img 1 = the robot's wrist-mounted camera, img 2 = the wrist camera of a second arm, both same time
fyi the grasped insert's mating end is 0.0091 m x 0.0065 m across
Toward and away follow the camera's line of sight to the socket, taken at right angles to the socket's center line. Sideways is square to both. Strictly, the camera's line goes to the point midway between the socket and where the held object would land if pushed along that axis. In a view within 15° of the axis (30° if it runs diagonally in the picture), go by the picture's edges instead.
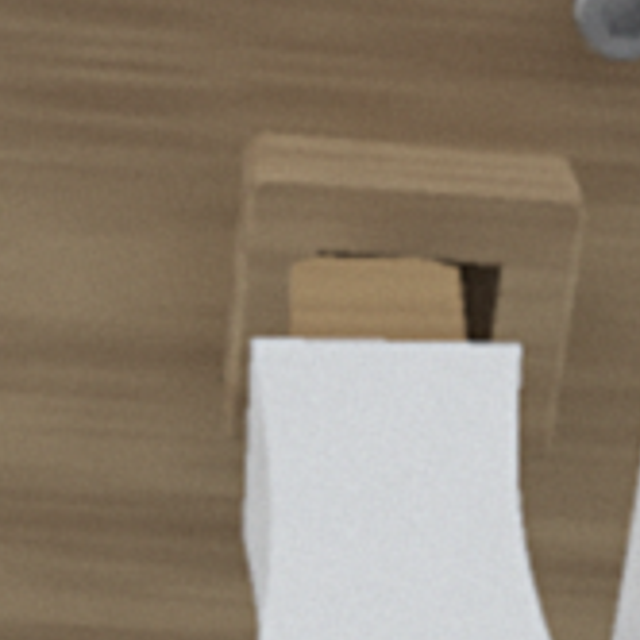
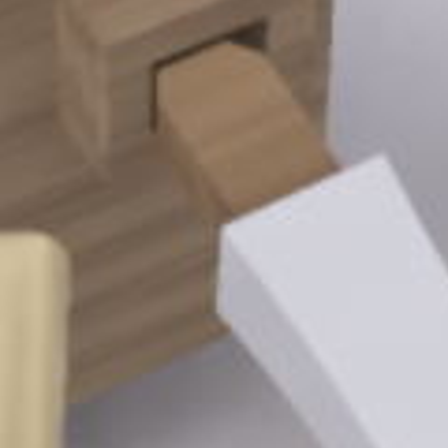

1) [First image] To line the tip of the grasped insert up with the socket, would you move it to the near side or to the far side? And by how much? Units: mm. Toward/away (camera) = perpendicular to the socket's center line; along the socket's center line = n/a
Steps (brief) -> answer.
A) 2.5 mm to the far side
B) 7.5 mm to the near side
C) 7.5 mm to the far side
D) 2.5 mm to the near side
The first image: tip at (369, 292), socket at (402, 323)
The second image: tip at (190, 71), socket at (209, 73)
Let g be the gap along the axis, d the offset away from the first image's camera, and s the offset to the right in the first image
s ≈ -1.5 mm
In the first image it looks -2.1 mm out along the axis: 0.35 g + 0.94 d + 0.01 s = -2.1
In the second image it looks -1.0 mm out along the axis: 0.8 g + 0.58 d + 0.11 s = -1.0
Solving: g = 0.8 mm, d = -2.5 mm
Final answer: A
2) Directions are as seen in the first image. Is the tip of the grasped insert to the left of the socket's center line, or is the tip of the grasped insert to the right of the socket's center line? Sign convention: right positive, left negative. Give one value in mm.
-1.5
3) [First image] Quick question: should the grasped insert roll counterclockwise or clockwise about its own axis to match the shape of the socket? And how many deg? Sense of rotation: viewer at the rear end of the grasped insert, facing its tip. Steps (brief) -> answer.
Across its tip, its midline runs from (316, 290) to (423, 293)
Matched to the socket, that would run from (317, 287) to (422, 296)
So it's rolled about 4° counterclockwise
Final answer: clockwise, 4°
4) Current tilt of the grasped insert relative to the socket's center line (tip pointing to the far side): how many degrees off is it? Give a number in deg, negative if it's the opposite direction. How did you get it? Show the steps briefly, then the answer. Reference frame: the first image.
Tip at (369, 292)
30 mm back along its center line: (387, 581)
If it were straight, that would be at (403, 501)
The difference has a component of 78.0 px to the far side
At about 18.7 px/mm, that's 78.0 / 18.7 = 4.2 mm
Its rear end leans asin(4.2 / 30) = 8° that way, so its tip points to the near side
Final answer: -8
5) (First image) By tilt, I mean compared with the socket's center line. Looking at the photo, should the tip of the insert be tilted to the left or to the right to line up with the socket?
To the left.
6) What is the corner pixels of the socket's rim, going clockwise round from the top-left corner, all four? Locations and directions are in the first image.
(318, 251), (502, 264), (484, 393), (304, 380)
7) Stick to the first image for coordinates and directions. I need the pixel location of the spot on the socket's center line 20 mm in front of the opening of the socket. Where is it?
(427, 457)
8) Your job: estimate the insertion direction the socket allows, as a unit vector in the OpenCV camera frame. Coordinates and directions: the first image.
[0.03, -0.49, 0.87]
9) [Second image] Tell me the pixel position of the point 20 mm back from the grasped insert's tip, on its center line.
(321, 267)
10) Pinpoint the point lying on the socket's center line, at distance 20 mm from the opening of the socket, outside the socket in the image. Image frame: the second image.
(345, 242)
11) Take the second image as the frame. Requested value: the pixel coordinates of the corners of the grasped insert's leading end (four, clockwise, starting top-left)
(157, 71), (225, 41), (223, 72), (156, 102)
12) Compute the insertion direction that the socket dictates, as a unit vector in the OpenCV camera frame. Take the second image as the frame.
[-0.50, -0.66, 0.56]
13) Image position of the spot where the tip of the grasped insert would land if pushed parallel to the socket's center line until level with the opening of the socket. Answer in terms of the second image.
(186, 66)
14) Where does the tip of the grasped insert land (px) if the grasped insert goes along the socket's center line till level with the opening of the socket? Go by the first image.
(369, 287)
